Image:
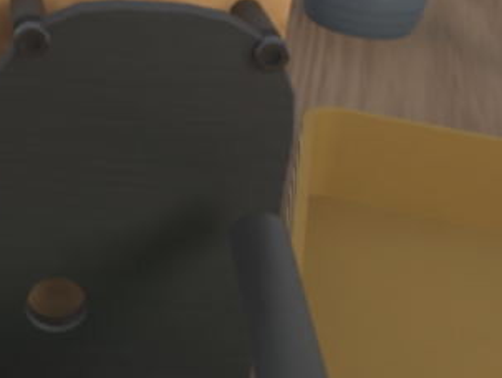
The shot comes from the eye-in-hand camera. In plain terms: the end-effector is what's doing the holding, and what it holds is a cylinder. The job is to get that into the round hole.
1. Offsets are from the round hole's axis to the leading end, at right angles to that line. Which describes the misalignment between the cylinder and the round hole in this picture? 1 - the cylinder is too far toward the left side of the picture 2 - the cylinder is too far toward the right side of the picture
2
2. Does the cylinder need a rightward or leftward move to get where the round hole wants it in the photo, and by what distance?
Leftward, 29.8 mm
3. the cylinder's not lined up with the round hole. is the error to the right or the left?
to the right
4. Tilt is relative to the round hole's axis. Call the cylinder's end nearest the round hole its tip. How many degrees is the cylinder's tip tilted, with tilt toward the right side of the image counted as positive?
6.0°
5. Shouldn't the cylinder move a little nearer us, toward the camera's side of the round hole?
No
